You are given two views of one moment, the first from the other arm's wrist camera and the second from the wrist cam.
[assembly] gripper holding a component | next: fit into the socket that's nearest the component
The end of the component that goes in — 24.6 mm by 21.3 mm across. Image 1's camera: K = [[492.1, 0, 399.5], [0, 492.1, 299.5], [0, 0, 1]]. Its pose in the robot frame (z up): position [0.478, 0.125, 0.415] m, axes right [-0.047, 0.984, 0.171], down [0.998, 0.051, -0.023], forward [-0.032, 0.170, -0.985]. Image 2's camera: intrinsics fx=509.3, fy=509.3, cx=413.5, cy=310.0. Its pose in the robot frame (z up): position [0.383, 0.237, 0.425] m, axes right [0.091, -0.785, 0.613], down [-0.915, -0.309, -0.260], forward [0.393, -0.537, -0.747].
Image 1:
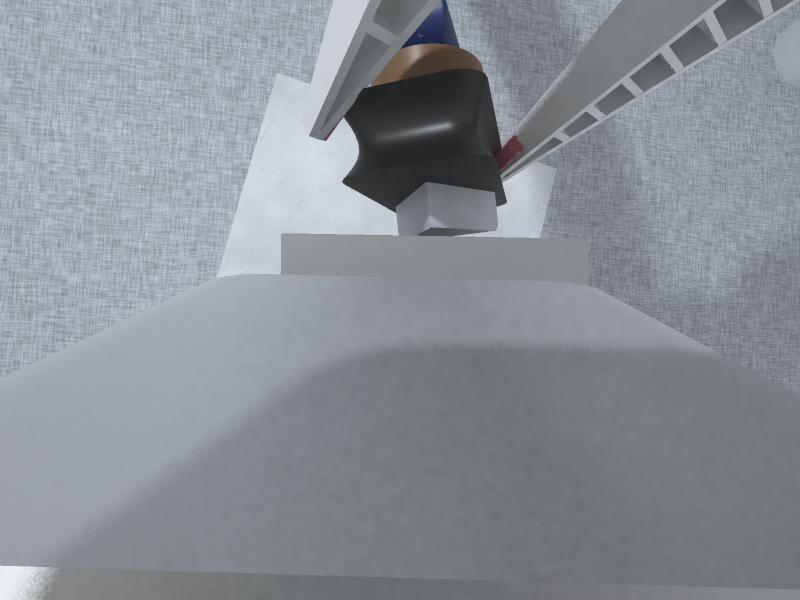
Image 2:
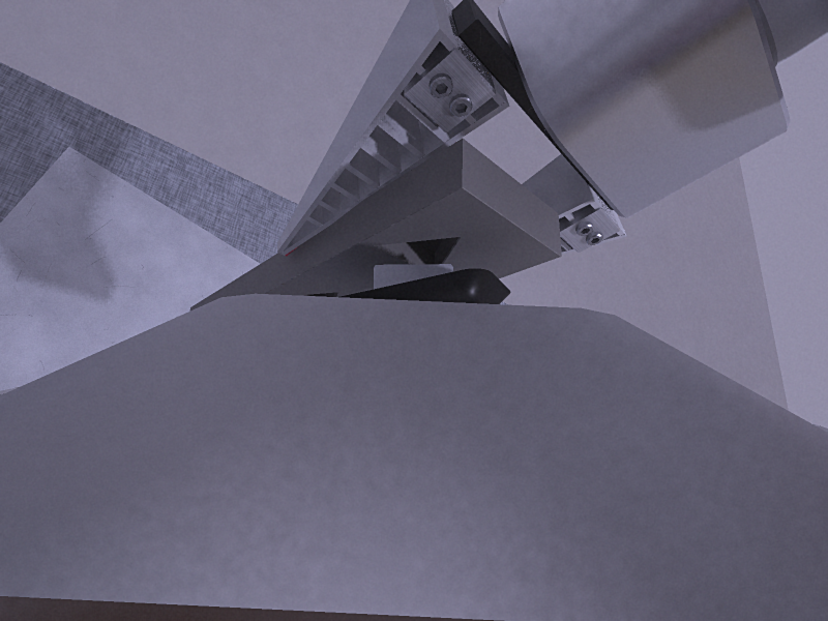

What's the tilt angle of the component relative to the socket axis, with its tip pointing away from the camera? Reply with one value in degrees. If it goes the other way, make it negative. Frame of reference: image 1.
1
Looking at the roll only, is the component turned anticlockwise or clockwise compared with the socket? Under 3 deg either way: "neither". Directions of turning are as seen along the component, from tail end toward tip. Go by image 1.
clockwise
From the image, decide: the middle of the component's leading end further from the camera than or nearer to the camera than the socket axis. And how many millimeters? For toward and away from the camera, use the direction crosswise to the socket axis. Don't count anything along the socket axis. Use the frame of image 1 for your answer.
4.4 mm further
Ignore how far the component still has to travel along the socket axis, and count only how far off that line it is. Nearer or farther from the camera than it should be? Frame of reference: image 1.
farther
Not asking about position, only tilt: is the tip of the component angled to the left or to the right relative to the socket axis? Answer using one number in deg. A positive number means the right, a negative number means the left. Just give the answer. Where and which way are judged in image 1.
6
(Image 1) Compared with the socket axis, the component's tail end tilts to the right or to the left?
left
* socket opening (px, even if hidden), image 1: (445,255)
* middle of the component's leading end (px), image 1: (442,234)
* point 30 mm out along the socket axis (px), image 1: (446,119)
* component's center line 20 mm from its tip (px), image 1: (434,147)
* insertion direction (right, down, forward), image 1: [-0.01, 1.00, 0.00]
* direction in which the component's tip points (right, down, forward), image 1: [0.10, 1.00, 0.00]
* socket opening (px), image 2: (422,254)
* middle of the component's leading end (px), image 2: (412,272)
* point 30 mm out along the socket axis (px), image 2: (419,342)
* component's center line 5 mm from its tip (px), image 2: (412,287)
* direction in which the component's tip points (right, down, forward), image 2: [-0.03, -0.95, 0.31]
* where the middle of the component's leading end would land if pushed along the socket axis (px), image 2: (413,258)
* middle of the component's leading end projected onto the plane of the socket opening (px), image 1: (442,256)
